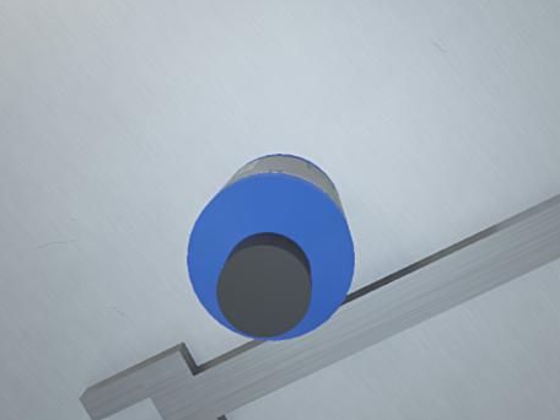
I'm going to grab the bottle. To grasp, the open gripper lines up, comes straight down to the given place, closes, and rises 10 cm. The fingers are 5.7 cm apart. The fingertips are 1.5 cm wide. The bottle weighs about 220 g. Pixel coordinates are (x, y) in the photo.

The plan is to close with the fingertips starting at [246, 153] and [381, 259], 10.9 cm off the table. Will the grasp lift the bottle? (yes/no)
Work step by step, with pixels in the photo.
Way in: clear.
The fingers overlap it by 0.8 cm from their tips.
They meet a corner or a slope.
That's too steep for friction to hold.
Answer: no
